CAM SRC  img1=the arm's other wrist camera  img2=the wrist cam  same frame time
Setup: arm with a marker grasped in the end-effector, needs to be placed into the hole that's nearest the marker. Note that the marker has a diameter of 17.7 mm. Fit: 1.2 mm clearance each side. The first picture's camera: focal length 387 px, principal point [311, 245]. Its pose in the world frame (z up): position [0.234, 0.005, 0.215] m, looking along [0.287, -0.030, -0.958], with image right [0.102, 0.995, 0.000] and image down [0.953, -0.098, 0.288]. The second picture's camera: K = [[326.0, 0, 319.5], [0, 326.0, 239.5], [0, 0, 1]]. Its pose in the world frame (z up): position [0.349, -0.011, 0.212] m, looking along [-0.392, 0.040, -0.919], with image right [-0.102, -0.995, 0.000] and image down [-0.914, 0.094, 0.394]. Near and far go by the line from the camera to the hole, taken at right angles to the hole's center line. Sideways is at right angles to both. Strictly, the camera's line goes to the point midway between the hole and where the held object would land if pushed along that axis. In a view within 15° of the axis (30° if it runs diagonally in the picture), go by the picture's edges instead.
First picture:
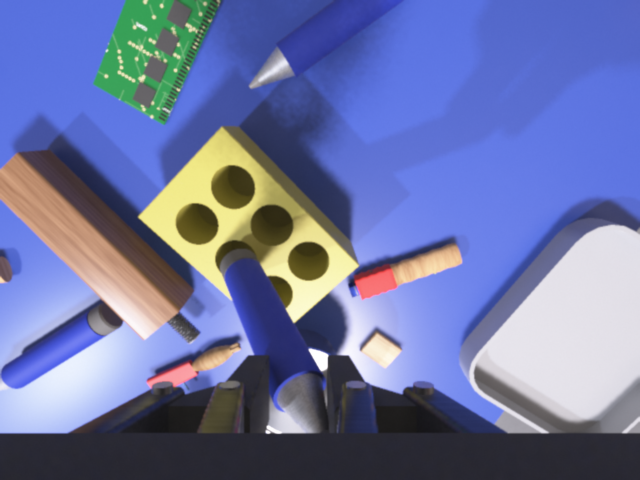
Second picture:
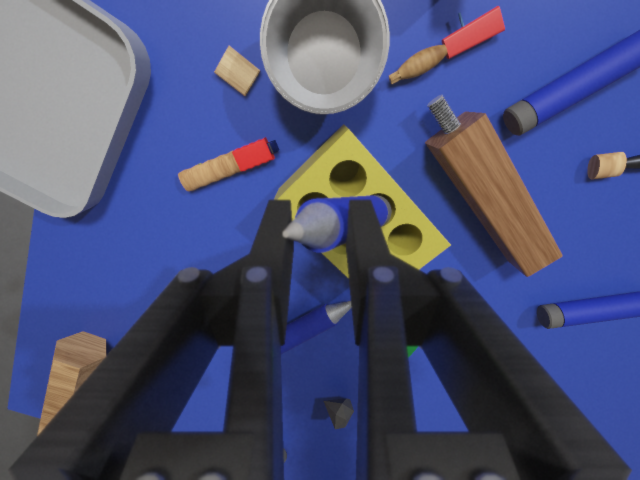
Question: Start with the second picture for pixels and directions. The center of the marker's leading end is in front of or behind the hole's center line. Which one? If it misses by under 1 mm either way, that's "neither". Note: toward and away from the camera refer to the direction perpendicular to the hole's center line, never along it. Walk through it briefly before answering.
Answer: The second picture: leading end at [375, 211], hole at [377, 210]
The first picture: leading end at [238, 264], hole at [235, 260]
Let g be the gap along the axis, d the offset away from the second picture's camera, and s the offset to the right in the second picture
s ≈ -1.3 mm
In the second picture it looks -0.1 mm out along the axis: 0.35 g + 0.94 d + 0.01 s = -0.1
In the first picture it looks 1.0 mm out along the axis: 0.37 g - 0.46 d + 0.8 s = 1.0
Solving: g = 3.7 mm, d = -1.5 mm
=> in front
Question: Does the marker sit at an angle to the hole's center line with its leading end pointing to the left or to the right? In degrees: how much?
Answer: 14° right
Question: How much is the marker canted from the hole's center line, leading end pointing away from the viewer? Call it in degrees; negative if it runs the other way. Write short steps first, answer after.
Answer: Leading end at [375, 211]
50 mm back along its center line: [345, 219]
If it were straight, that would be at [394, 250]
The difference has a component of 44.9 px toward the viewer
At about 2.28 px/mm, that's 44.9 / 2.28 = 19.7 mm
Its rear end leans asin(19.7 / 50) = 23° that way, so its leading end points away from the viewer
=> 23
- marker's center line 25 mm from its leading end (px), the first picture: [253, 295]
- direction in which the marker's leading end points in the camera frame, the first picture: [-0.40, -0.48, 0.79]
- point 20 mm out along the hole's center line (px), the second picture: [384, 223]
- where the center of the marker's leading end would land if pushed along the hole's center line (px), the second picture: [374, 209]
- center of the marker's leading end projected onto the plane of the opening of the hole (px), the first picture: [240, 261]
